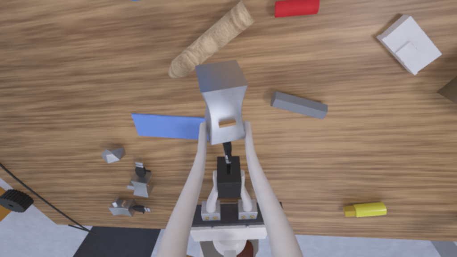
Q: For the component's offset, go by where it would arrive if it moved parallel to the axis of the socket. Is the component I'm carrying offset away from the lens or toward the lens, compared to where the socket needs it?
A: It's offset toward the lens.
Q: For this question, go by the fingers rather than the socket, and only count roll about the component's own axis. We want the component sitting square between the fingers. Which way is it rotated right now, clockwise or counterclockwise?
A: Right now it's rotated counterclockwise, by 10°.
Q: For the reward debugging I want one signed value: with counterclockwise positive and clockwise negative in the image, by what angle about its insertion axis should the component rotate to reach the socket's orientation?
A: -10°
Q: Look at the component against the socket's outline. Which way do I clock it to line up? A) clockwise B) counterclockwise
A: A
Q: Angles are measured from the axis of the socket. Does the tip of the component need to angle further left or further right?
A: Further left
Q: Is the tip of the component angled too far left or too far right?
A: Too far right
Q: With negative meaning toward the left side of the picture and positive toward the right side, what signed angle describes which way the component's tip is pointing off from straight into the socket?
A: +2°
